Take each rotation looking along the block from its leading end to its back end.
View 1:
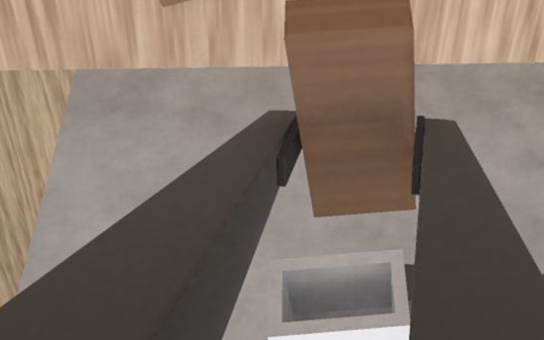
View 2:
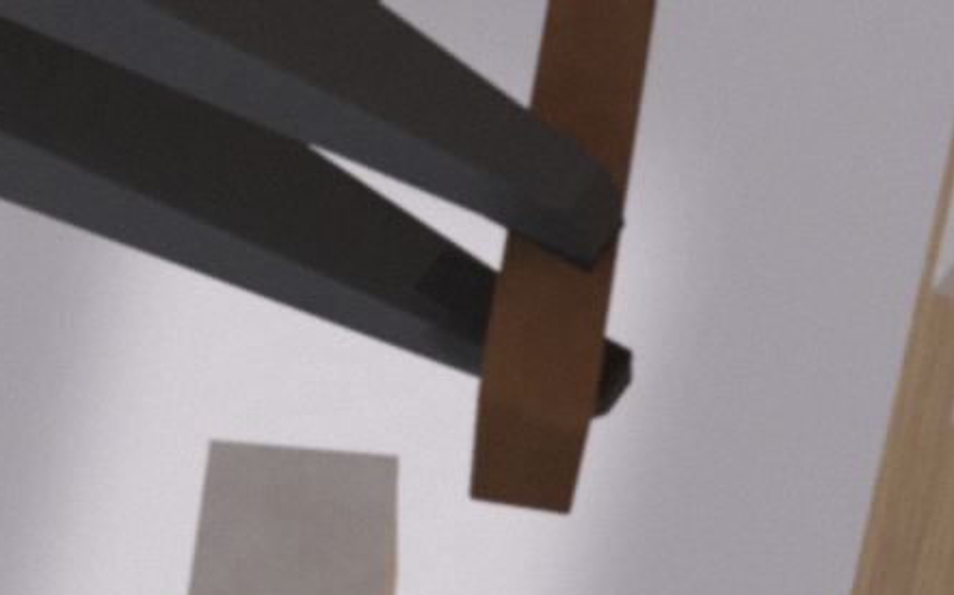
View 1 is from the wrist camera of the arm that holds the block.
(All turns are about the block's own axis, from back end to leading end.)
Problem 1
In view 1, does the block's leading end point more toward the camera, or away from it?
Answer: Away
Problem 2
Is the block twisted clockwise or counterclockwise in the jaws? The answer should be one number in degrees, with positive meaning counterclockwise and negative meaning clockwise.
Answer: -8.8
